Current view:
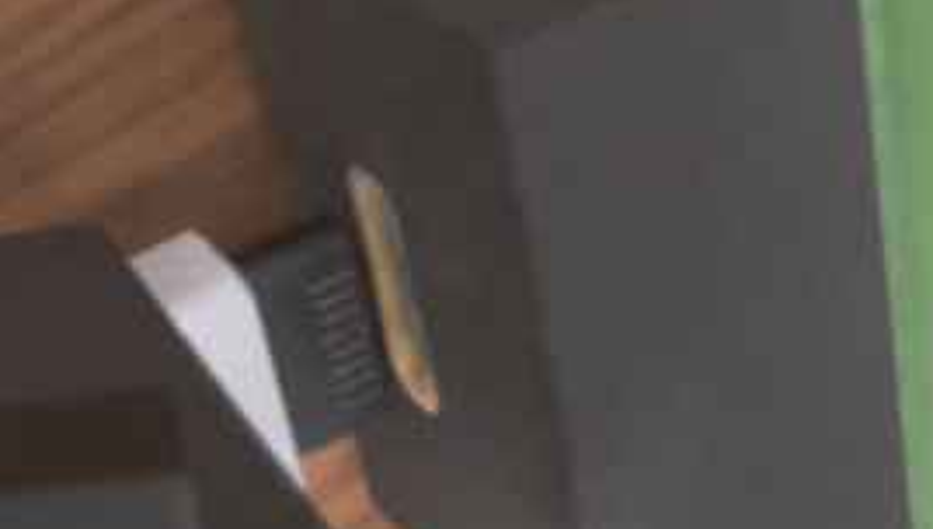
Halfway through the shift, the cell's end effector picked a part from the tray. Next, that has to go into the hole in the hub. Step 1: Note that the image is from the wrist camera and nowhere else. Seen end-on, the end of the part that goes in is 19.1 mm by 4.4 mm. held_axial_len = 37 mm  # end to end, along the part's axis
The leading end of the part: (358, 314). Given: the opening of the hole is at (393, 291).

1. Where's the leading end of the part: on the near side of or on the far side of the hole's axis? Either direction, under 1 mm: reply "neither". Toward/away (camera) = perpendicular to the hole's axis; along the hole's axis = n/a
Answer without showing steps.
Far side
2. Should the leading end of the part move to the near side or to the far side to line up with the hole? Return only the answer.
Near side
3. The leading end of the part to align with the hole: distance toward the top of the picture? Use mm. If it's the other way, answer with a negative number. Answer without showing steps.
0.5
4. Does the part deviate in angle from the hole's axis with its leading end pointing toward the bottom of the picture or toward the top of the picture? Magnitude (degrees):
0 degrees
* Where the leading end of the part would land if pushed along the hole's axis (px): (380, 304)
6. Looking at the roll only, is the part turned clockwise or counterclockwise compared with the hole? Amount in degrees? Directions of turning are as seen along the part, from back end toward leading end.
1 degree clockwise
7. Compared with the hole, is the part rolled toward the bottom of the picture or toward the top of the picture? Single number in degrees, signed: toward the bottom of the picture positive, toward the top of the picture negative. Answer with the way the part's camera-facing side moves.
1
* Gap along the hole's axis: 2.0 mm
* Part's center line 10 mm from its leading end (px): (244, 368)
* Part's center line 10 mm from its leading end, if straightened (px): (244, 367)
